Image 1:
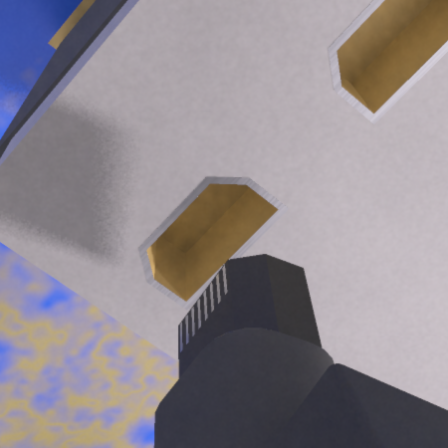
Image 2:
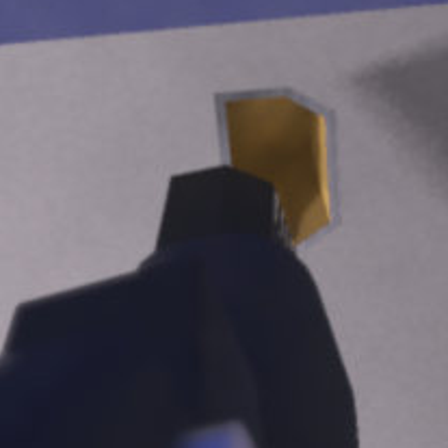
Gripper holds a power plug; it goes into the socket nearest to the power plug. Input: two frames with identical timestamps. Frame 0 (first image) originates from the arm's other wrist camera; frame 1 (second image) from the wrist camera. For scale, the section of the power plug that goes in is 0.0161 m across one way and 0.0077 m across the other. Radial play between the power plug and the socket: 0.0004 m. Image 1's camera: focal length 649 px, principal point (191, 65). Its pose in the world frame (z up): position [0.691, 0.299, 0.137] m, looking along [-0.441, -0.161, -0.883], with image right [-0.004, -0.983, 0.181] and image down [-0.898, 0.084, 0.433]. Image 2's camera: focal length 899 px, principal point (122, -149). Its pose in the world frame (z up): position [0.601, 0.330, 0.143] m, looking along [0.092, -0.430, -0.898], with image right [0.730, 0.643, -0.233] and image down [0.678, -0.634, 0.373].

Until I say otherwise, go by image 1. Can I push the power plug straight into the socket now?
No. Tilt the power plug's rear end 11.8° toward the viewer, pivoting on its tip. Twist it 13.2° clockwise, as seen from its rear end. Shift the power plug 3 mm to the left and 3 mm toward the viewer. Then guide it straight in.
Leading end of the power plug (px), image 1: (233, 302)
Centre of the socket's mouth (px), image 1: (204, 237)
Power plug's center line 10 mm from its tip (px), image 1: (242, 388)
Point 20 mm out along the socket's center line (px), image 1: (213, 361)
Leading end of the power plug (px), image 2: (247, 251)
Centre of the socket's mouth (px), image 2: (279, 175)
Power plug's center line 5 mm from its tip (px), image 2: (244, 295)
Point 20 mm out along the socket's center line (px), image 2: (321, 377)
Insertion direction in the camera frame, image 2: [0.02, -0.36, 0.93]
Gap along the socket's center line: 9 mm
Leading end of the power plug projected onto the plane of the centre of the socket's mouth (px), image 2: (237, 176)
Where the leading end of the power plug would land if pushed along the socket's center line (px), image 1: (227, 255)
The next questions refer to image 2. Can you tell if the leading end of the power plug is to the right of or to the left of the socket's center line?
Left
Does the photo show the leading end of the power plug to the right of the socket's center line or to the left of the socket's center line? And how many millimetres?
4 mm left
